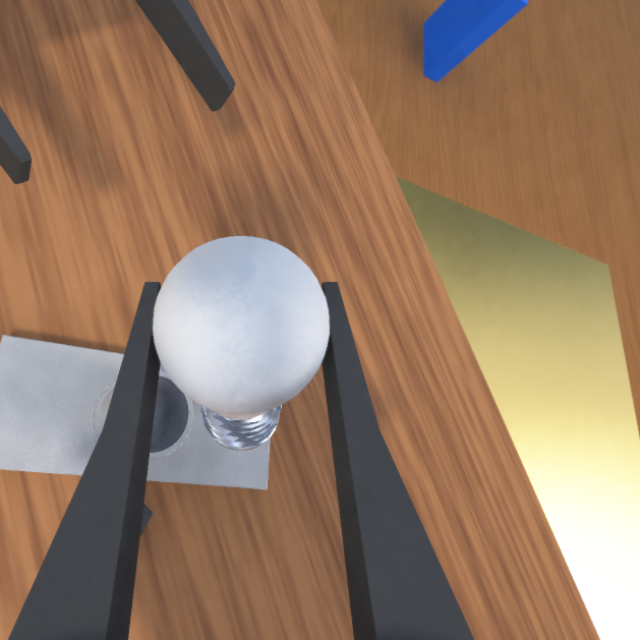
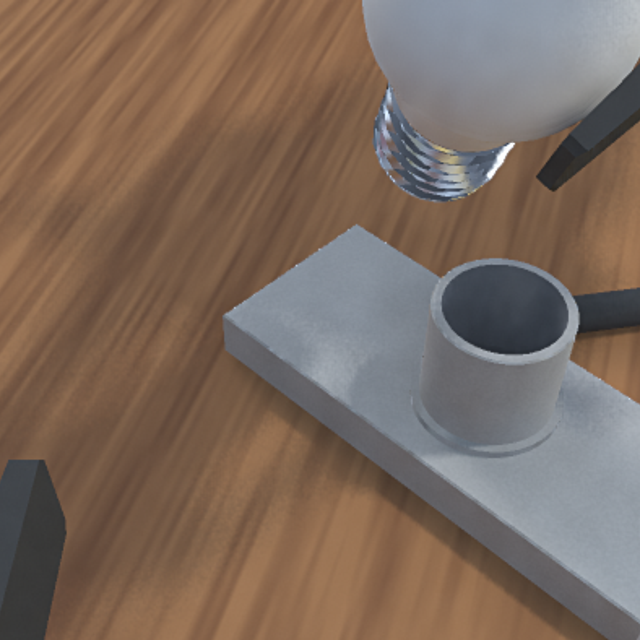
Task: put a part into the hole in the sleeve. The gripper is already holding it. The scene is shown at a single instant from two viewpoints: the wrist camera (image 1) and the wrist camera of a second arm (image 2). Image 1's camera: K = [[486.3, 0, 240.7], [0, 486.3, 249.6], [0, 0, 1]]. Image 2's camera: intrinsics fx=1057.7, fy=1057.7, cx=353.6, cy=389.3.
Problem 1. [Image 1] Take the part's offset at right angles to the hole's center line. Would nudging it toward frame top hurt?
No

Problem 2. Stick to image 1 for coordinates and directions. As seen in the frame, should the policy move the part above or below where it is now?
Above

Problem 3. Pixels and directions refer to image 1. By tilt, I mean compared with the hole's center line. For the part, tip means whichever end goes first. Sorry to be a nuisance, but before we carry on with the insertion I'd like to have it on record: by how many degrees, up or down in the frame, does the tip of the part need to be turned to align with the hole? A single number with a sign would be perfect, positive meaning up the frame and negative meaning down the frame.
+23.6°

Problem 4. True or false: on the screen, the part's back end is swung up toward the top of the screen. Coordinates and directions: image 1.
True

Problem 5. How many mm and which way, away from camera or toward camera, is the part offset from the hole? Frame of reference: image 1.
22 mm away from the camera.

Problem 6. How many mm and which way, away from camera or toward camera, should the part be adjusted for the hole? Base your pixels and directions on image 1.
22 mm toward the camera.

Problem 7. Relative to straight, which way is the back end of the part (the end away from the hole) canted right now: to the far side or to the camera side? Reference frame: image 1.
Camera side
